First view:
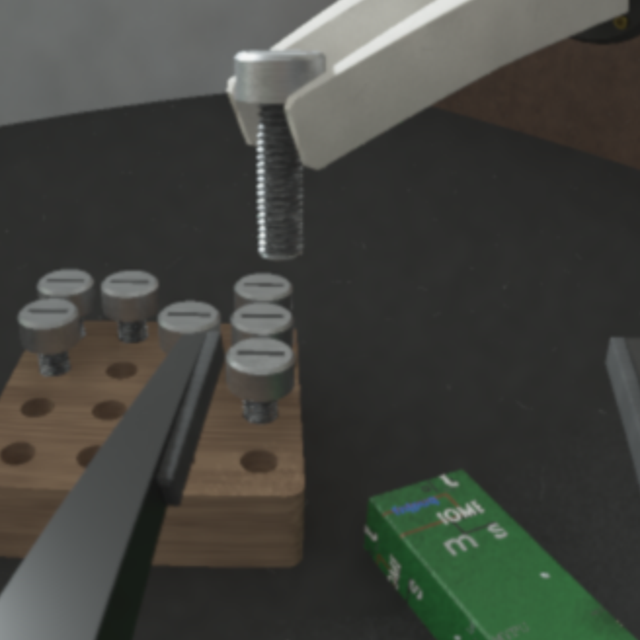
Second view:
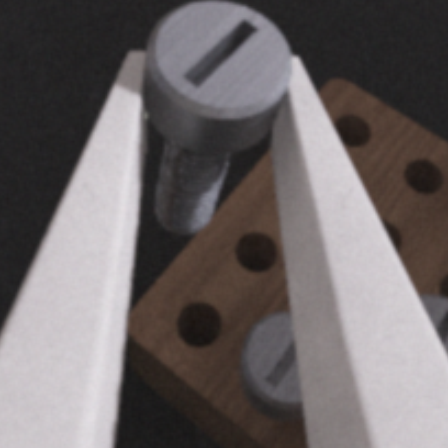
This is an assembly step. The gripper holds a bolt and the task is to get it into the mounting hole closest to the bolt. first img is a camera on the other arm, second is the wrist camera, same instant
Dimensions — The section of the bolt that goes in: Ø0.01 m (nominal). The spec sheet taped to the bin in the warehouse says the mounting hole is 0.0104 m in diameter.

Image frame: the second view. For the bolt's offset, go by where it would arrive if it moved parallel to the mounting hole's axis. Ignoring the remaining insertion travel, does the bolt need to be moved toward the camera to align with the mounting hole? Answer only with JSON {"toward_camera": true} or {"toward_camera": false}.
{"toward_camera": false}

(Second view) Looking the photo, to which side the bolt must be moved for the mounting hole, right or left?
Right

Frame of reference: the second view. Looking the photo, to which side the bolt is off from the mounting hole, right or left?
Left

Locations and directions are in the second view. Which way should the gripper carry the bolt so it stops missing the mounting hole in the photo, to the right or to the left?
It should carry it to the right.

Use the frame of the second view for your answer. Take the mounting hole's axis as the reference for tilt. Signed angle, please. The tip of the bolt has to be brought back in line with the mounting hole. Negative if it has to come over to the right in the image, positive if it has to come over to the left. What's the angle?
-5°

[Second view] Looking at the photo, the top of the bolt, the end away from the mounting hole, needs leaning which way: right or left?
left

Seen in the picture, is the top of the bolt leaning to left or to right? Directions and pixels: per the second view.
right
